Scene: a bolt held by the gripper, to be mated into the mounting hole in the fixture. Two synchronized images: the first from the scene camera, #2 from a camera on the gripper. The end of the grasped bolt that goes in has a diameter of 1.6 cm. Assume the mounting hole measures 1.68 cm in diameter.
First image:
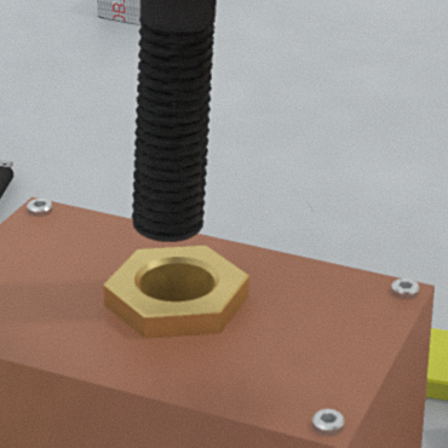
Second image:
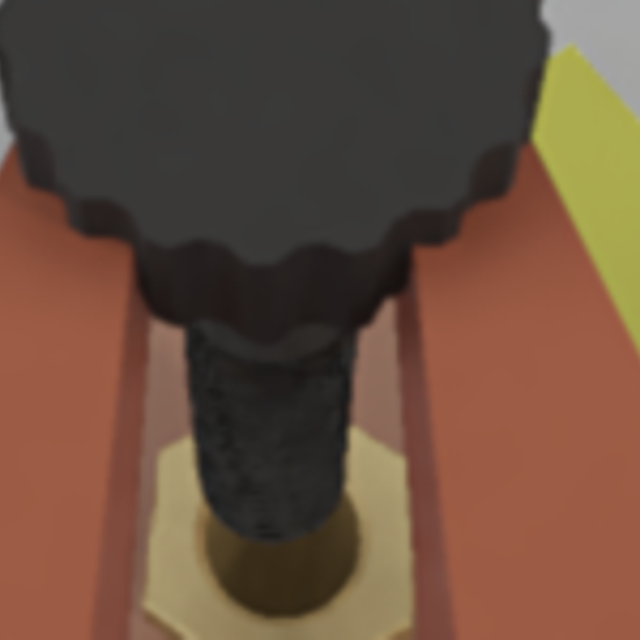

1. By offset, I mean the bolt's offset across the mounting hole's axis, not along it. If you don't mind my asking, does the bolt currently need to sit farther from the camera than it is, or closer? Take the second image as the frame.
closer
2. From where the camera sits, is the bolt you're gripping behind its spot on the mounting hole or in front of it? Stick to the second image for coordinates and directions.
Behind
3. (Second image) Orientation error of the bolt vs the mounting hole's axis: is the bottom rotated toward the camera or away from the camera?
Away
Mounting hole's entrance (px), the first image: (176, 278)
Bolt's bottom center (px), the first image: (167, 225)
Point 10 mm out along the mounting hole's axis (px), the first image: (176, 239)
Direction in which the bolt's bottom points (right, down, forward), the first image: [-0.08, 0.90, 0.42]
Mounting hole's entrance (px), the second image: (282, 533)
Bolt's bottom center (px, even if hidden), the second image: (271, 466)
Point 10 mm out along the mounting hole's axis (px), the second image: (280, 498)
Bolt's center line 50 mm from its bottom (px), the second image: (270, 269)
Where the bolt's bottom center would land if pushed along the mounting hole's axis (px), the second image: (274, 513)
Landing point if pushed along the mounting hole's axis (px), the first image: (168, 276)
